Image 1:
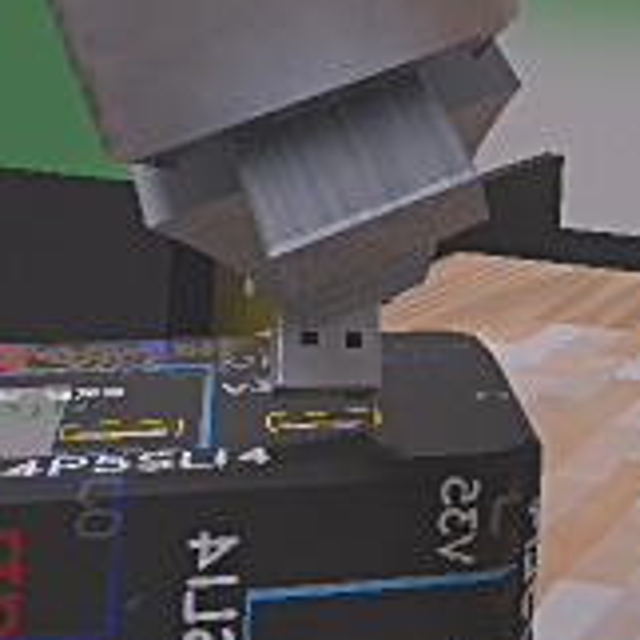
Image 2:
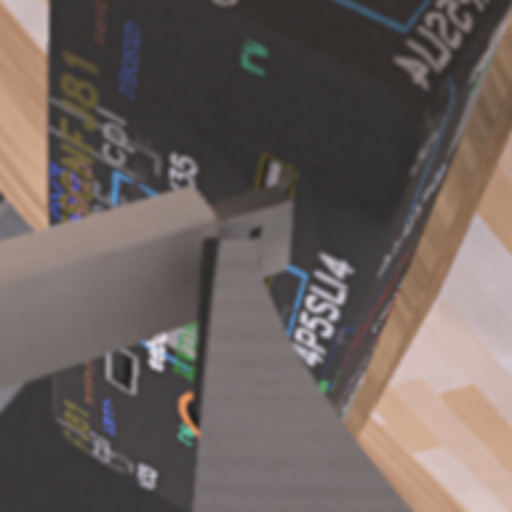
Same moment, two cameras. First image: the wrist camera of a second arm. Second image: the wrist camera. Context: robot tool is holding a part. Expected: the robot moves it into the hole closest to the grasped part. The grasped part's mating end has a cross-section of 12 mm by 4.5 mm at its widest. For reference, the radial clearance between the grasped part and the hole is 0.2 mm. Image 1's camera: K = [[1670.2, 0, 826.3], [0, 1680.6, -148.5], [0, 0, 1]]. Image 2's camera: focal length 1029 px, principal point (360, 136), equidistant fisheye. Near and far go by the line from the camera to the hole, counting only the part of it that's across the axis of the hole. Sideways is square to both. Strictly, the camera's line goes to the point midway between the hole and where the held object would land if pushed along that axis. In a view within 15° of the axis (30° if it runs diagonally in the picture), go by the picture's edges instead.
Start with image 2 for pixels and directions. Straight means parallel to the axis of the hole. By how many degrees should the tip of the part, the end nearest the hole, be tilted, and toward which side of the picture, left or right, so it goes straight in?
31° to the left

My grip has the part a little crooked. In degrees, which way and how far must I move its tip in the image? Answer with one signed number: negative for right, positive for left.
31°

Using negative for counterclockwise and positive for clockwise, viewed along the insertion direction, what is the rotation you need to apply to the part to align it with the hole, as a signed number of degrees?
+12°

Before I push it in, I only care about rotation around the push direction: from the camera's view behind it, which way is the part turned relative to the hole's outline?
Counterclockwise

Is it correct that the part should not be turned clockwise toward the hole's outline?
No

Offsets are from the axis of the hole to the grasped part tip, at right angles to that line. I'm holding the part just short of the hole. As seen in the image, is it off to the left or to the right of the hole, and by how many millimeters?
To the right, 3.9 mm
